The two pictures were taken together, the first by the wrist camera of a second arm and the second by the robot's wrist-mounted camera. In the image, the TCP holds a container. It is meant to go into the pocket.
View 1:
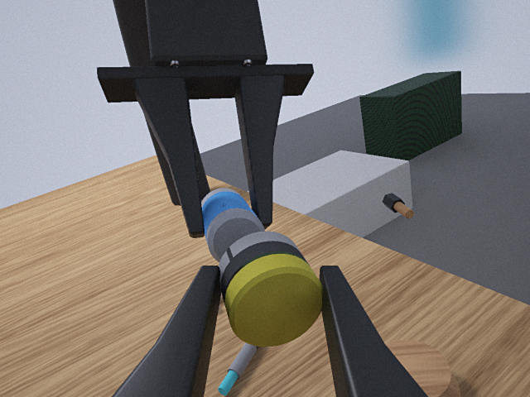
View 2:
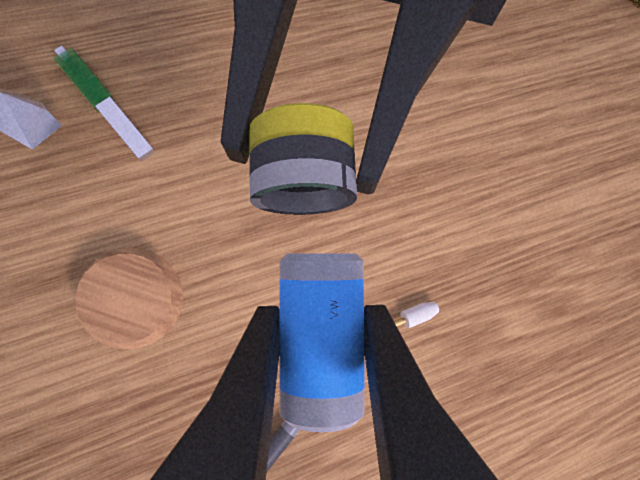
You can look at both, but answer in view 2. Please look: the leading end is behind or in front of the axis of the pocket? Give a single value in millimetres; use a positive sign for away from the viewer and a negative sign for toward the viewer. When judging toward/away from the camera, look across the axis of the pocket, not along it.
-2.8

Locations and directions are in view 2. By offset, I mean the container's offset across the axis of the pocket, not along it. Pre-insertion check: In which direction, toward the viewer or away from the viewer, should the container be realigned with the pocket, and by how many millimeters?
Away from the viewer, 2.8 mm

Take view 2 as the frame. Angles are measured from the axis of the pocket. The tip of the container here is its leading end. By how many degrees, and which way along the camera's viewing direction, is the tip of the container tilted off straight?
10° toward the camera

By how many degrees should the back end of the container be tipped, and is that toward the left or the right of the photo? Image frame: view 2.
2°, toward the right.

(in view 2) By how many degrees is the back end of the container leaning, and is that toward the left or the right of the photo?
2°, toward the left.
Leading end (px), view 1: [238, 241]
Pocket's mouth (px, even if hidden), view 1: [260, 268]
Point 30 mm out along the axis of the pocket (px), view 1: [242, 230]
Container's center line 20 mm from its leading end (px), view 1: [230, 226]
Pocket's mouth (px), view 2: [303, 200]
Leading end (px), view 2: [321, 253]
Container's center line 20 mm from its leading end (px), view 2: [321, 323]
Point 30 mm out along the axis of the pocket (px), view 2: [307, 300]
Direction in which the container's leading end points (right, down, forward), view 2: [0.00, -1.00, 0.02]
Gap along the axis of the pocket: 16.9 mm
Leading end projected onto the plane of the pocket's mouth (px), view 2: [319, 197]
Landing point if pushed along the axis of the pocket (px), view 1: [247, 264]

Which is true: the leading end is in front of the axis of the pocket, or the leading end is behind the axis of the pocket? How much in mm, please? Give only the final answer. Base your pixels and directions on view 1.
4.1 mm in front

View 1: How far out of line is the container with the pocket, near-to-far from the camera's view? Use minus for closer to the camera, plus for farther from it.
-4.1 mm
